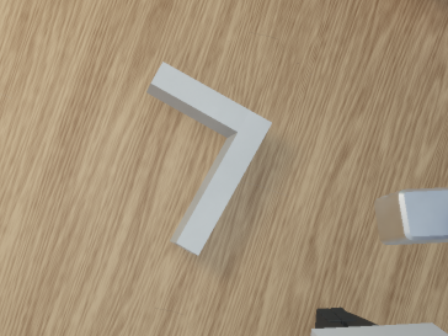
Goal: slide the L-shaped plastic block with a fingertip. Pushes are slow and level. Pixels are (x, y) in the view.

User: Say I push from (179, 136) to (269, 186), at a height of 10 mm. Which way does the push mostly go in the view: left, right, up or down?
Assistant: right

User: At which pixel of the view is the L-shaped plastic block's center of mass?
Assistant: (210, 150)

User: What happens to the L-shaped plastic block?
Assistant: It slides along with almost no turn.
